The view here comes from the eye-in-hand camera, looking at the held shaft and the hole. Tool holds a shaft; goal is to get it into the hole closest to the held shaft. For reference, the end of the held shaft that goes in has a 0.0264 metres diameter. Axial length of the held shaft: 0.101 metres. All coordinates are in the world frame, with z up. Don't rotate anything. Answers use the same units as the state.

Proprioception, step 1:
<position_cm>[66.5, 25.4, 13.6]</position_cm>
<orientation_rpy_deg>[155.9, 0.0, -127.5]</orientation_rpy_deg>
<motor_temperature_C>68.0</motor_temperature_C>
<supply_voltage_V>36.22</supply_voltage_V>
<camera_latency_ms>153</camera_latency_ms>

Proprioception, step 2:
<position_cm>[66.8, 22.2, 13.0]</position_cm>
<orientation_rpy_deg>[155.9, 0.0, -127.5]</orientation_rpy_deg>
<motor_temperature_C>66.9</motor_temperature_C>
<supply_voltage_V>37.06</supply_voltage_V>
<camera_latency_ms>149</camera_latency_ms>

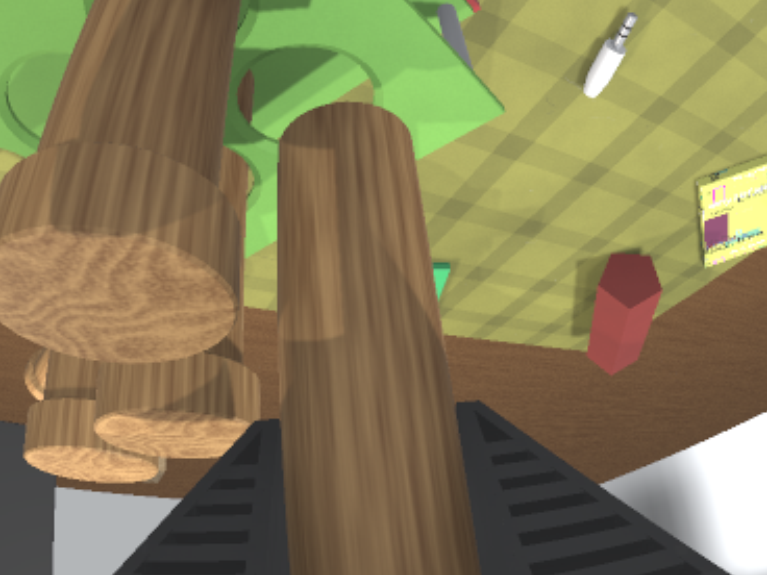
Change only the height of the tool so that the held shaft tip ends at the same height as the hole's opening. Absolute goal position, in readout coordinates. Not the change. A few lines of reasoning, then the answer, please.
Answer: Now at [66.8, 22.2, 13.0]
Move by [0.0, 0.0, -1.3]
x: 66.8 + 0.0 = 66.8
y: 22.2 + 0.0 = 22.2
z: 13.0 - 1.3 = 11.7
So: [66.8, 22.2, 11.7]
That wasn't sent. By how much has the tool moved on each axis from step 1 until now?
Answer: [0.3, -3.2, -0.6]
